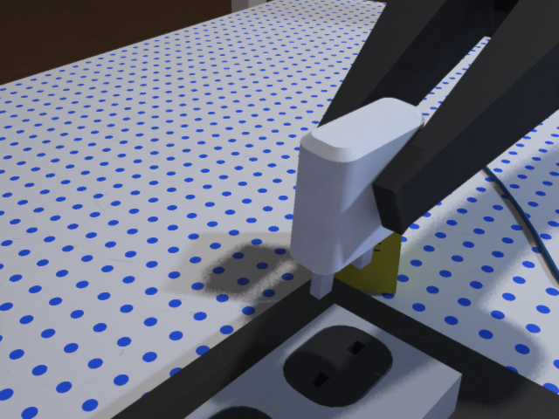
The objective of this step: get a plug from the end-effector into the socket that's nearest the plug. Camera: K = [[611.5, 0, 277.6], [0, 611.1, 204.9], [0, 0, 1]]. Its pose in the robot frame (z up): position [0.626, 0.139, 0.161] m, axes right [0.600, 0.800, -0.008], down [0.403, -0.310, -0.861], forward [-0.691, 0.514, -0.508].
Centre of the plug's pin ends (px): (341, 278)
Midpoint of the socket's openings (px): (338, 363)
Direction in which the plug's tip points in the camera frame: [-0.07, 0.82, 0.56]
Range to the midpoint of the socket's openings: 23.4 cm
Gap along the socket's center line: 38.7 mm
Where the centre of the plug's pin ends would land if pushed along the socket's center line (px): (336, 361)
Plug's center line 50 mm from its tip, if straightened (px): (348, 143)
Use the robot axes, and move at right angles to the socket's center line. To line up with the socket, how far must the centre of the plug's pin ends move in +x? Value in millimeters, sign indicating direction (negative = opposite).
0.9
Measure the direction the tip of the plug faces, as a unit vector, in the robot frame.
[-0.10, -0.02, -1.00]
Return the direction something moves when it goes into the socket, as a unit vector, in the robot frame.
[0.00, 0.00, -1.00]
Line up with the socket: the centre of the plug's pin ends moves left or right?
Right
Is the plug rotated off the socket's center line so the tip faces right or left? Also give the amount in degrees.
Left, 5 deg
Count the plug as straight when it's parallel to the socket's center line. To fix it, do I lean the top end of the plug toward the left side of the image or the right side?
Left side
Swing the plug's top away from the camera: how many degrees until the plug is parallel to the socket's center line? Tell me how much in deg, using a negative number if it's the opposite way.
3
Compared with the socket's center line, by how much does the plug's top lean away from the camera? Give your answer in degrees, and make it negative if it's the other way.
-3
